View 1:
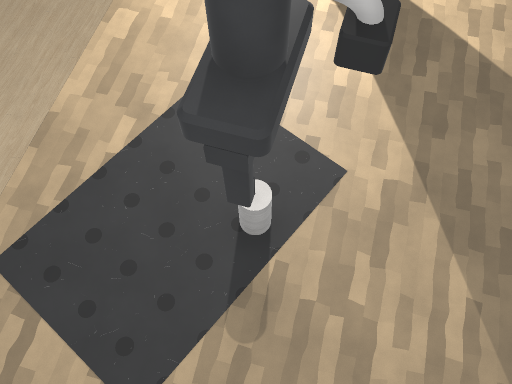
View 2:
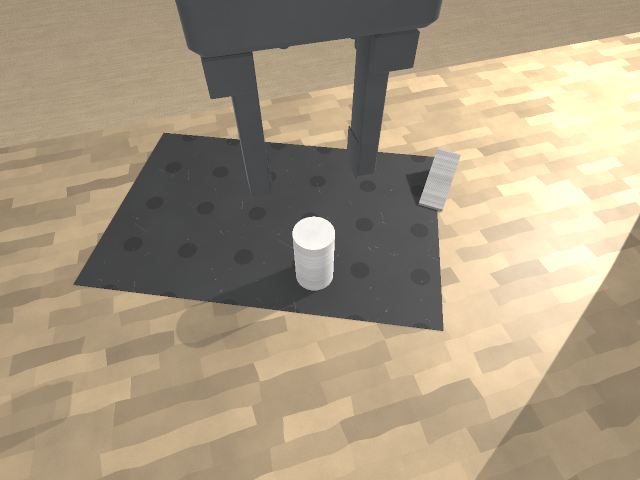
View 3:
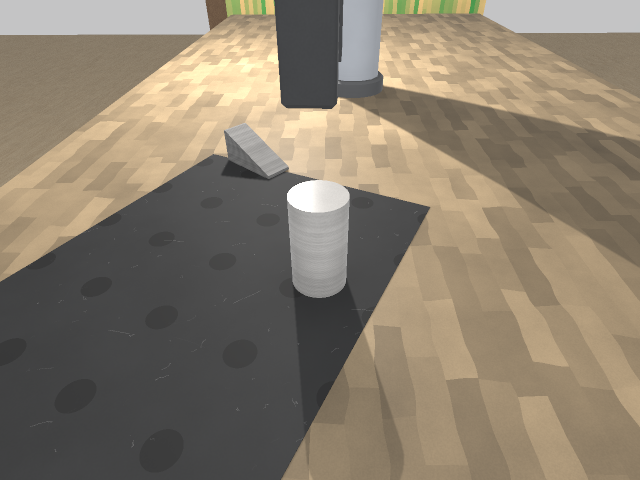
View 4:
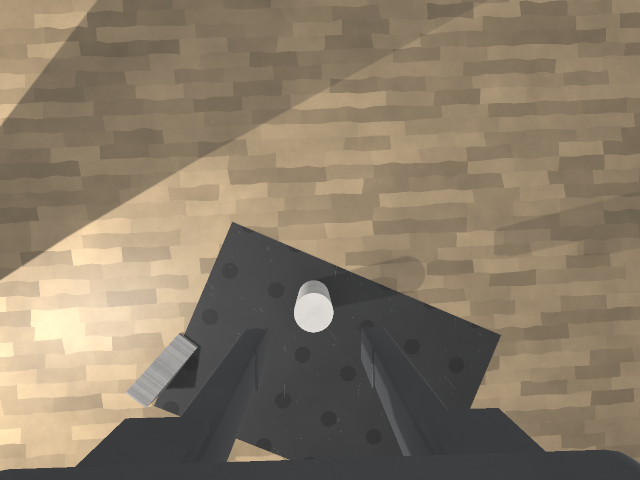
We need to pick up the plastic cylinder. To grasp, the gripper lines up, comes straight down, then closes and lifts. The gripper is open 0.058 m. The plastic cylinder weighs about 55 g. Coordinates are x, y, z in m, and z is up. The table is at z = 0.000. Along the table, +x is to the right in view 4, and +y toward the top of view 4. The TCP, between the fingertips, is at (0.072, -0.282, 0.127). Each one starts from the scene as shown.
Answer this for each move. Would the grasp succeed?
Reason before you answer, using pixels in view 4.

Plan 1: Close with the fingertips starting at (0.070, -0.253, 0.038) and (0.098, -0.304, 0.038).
Open fingertips: (312, 275) and (340, 326)
Their height above the table: 0.038 m
Way in: clear.
The fingers overlap it by 0.025 m from their tips.
Width at the pads: 0.034 m
Once gripped, the pads press on it about 10° from head-on.
Weight: about 55 g
Center of mass: (313, 303), 0.011 m horizontally from the middle of where it's gripped
The pads can hold that.
Answer: Yes

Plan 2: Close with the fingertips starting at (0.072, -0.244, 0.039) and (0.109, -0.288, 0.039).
Open fingertips: (313, 266) and (351, 310)
Their height above the table: 0.039 m
Way in: clear.
The fingers overlap it by 0.024 m from their tips.
They meet a corner or a slope.
That's too steep for friction to hold.
Answer: No

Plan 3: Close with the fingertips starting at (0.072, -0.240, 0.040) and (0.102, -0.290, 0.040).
Open fingertips: (314, 263) and (344, 313)
Their height above the table: 0.040 m
Way in: clear.
The fingers overlap it by 0.024 m from their tips.
They meet a corner or a slope.
That's too steep for friction to hold.
Answer: No
